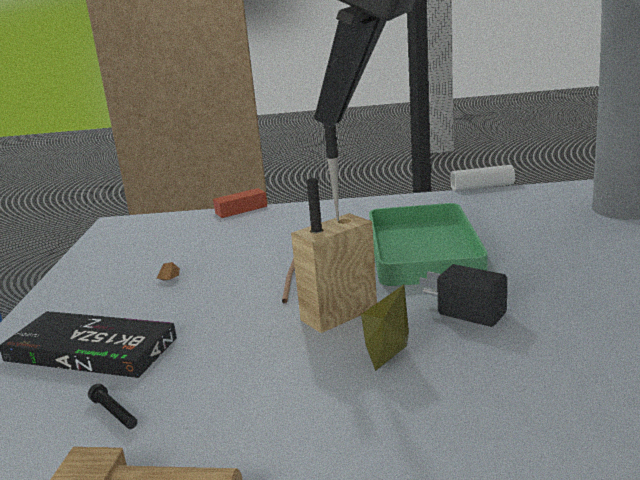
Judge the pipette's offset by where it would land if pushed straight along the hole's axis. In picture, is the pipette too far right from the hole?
No
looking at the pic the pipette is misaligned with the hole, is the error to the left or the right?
to the left
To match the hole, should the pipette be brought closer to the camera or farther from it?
Farther
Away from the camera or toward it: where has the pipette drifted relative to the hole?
Toward it
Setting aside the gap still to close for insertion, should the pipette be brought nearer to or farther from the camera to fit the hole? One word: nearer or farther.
farther
